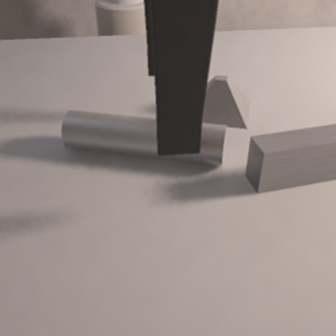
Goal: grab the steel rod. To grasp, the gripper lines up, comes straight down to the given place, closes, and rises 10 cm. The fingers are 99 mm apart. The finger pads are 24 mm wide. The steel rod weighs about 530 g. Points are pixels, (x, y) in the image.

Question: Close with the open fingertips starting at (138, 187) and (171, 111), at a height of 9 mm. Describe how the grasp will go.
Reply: It's held firmly, and lifts cleanly.
